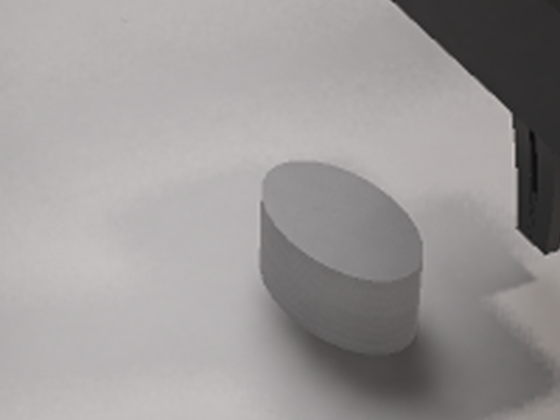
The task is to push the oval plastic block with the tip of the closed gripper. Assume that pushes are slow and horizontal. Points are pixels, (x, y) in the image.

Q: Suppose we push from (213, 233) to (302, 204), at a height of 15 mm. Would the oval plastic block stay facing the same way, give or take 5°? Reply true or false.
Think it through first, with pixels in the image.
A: In the image, it goes mostly right.
The center of mass is at (339, 256).
The push's line passes above the center of mass.
Pushing right, above the center of mass, turns it clockwise.
Answer: false
